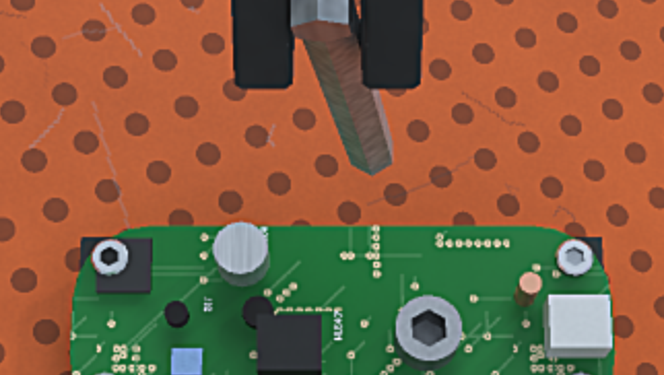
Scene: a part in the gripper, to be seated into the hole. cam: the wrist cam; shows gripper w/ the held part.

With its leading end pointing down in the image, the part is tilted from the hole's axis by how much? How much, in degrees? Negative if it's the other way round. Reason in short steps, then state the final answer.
Leading end at (372, 153)
30 mm back along its center line: (340, 58)
If it were straight, that would be at (382, 25)
The difference has a component of 31.7 px down in the image
At about 10.87 px/mm, that's 31.7 / 10.87 = 2.9 mm
Its tail end leans asin(2.9 / 30) = 6° that way, so its leading end points up in the image
Answer: -6
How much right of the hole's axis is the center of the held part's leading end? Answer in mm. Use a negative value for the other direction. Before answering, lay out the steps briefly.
Leading end at (372, 153), hole at (428, 327)
Gap along the axis ≈ 65.5 mm
Pushed straight in, it lands at (359, 317)
Its miss has a component of 69.4 px left
Scale that way ≈ 6.95 px/mm
Offset = 69.4 / 6.95 = 10.0 mm
Answer: -10.0
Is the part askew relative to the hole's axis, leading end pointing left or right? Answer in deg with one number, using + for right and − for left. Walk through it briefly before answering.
Leading end at (372, 153)
30 mm back along its center line: (340, 58)
If it were straight, that would be at (382, 25)
The difference has a component of 41.6 px left
At about 11.94 px/mm, that's 41.6 / 11.94 = 3.5 mm
Its tail end leans asin(3.5 / 30) = 7° that way, so its leading end points right
Answer: 7
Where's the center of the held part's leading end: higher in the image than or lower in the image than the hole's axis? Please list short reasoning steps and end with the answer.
Leading end at (372, 153), hole at (428, 327)
Gap along the axis ≈ 65.5 mm
Pushed straight in, it lands at (359, 317)
Its miss has a component of 10.5 px up in the image
Scale that way ≈ 6.73 px/mm
Offset = 10.5 / 6.73 = 1.6 mm
Answer: Higher
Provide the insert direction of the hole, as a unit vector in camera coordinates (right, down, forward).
[0.00, 0.31, 0.95]
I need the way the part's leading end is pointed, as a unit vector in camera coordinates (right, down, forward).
[0.12, 0.22, 0.97]
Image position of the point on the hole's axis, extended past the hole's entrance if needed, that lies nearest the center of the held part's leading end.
(469, 167)
